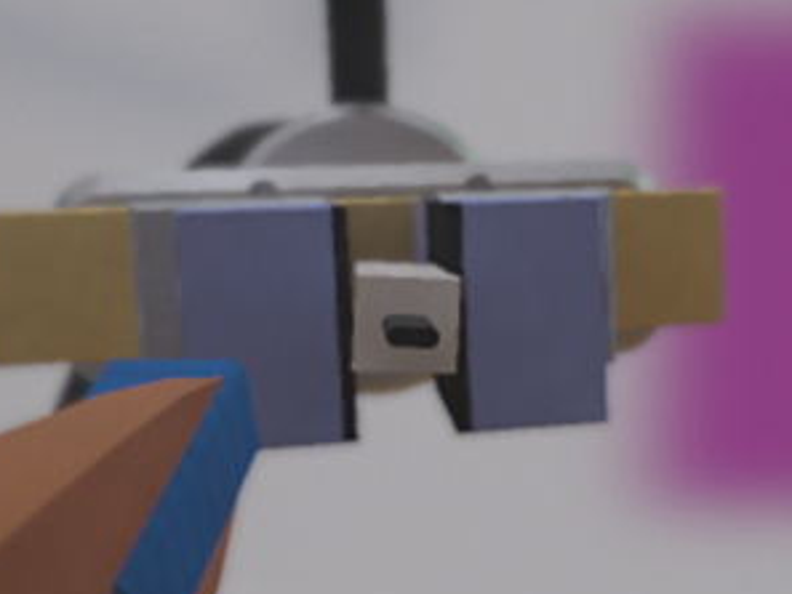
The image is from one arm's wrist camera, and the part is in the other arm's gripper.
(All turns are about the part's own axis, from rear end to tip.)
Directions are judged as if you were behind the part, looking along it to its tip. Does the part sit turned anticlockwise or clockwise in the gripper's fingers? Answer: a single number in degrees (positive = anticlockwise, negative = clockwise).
5
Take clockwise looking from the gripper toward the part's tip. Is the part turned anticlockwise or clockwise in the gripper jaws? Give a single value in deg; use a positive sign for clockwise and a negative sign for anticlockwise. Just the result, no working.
-5
